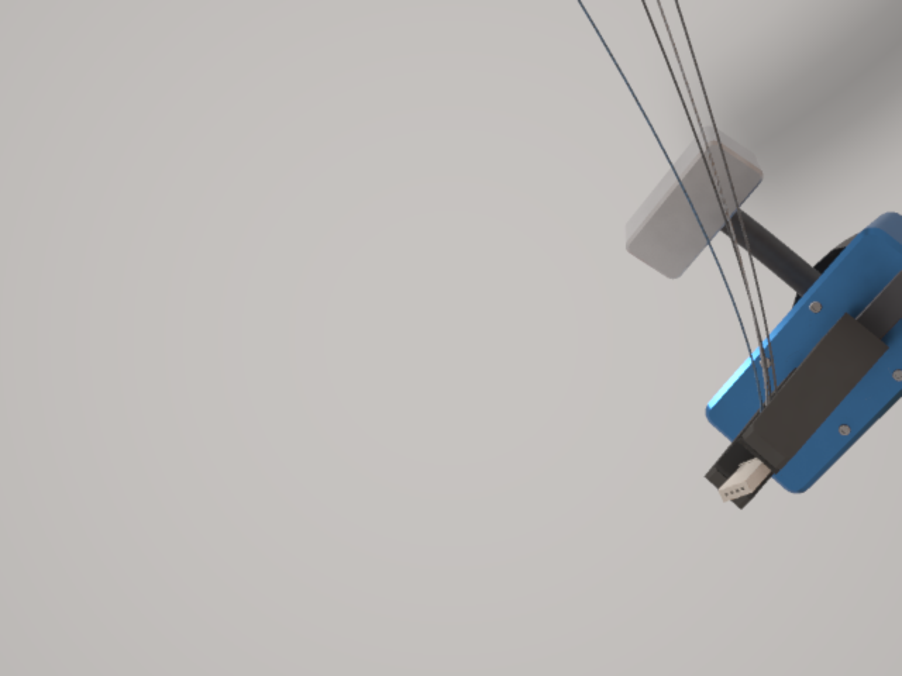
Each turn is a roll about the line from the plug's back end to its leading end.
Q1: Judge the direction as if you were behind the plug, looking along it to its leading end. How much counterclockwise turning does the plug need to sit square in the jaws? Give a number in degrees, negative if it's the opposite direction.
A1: -23.0
